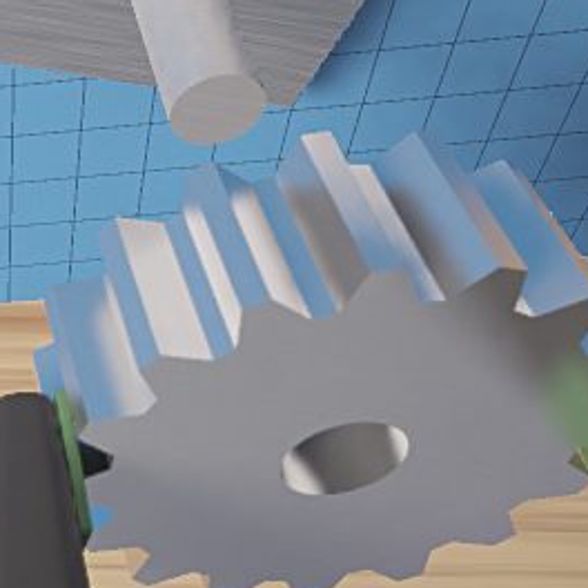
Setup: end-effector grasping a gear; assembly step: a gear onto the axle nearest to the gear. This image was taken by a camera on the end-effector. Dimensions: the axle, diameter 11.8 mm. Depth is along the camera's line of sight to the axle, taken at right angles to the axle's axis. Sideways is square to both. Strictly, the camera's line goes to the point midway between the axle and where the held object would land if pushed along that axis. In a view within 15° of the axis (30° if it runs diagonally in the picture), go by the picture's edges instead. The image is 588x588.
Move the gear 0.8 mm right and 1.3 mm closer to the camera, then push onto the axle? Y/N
No. Swing the gear's tail end 3° left and 3° farther from the camera, pivoting on its leading end. Then make that move, and slide it straight on.
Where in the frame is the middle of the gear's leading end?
(285, 324)
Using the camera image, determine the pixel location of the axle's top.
(217, 110)
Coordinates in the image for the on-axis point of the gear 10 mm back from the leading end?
(316, 396)
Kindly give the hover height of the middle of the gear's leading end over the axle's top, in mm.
32.7
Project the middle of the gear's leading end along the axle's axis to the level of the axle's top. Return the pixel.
(213, 119)
